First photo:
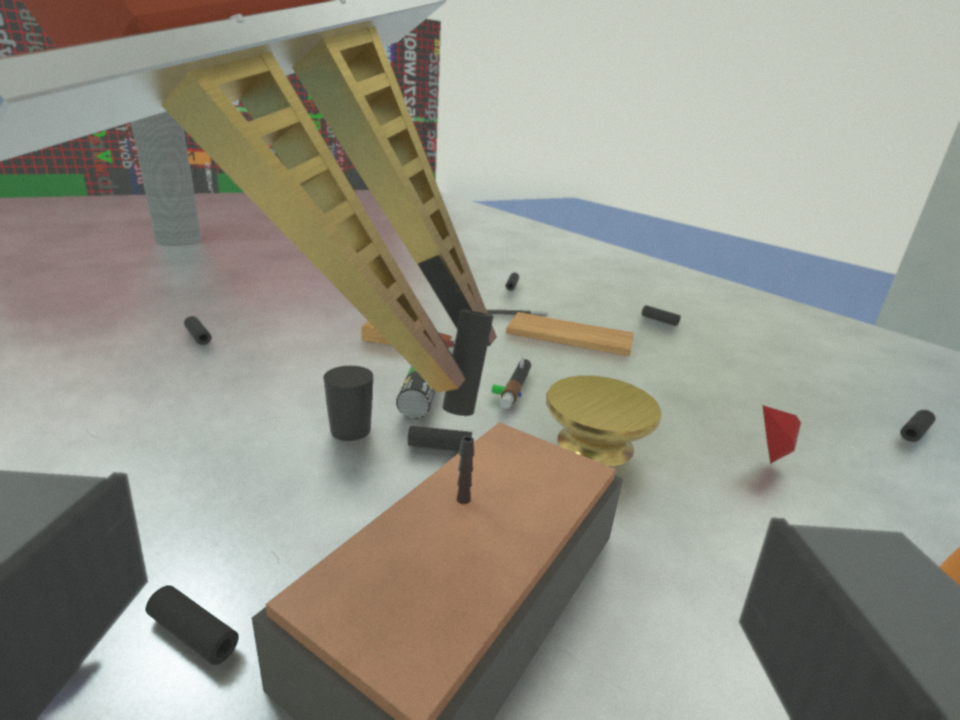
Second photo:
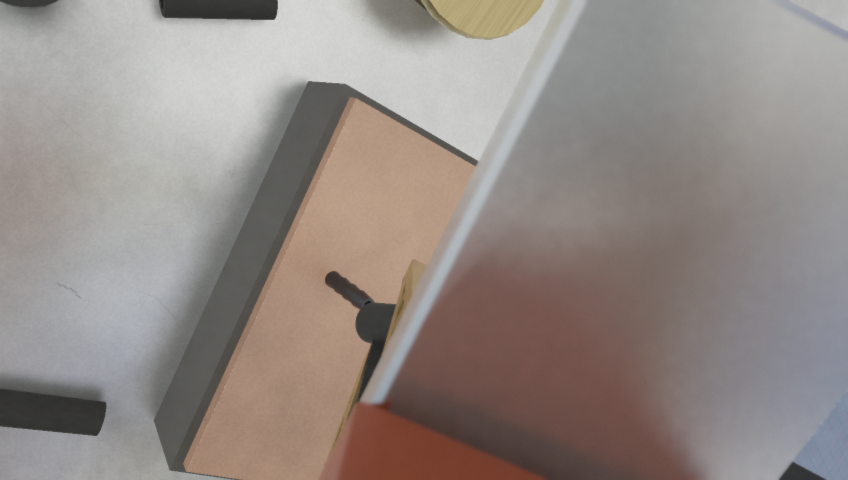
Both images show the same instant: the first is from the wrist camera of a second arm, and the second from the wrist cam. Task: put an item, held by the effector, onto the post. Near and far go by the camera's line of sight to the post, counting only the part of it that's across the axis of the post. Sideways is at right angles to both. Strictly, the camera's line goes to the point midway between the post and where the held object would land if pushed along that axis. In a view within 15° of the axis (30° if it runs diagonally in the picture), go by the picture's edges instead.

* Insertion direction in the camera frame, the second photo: [-0.50, -0.23, 0.83]
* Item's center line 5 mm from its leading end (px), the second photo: (383, 324)
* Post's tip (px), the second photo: (368, 305)
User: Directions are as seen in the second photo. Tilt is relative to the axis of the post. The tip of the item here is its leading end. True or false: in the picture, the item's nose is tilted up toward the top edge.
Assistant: False
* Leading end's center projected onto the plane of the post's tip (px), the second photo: (355, 309)
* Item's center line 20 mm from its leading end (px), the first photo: (470, 347)
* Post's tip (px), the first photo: (467, 439)
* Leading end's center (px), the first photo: (458, 411)
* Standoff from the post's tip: 0.0099 m
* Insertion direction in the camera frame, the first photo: [-0.07, 0.90, 0.43]
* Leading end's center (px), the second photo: (372, 322)
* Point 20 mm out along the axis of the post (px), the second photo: (405, 333)
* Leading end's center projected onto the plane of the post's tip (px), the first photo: (456, 438)
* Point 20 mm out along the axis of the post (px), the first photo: (471, 382)
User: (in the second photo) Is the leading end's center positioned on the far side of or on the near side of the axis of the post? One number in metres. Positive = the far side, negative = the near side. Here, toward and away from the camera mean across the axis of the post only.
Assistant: -0.0023
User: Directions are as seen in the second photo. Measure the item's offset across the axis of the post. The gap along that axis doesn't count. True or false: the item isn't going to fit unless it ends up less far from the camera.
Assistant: False
